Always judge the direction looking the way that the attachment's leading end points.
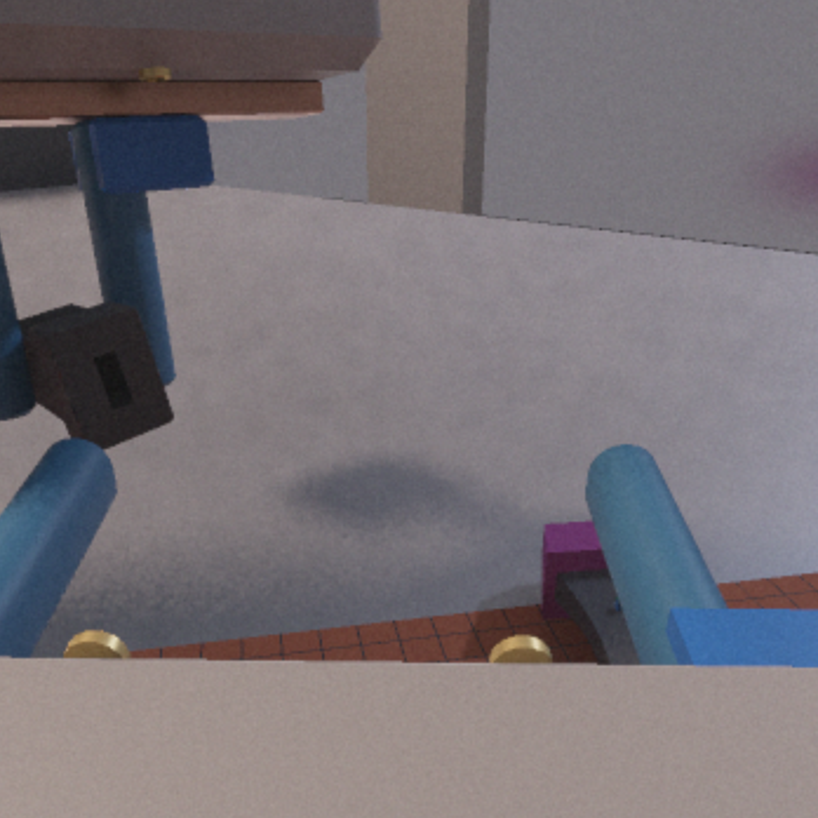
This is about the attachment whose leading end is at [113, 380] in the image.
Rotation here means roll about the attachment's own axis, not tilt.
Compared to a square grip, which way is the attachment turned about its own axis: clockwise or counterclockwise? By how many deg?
Clockwise, 9.5 deg

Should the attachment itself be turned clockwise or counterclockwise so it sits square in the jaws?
Counterclockwise
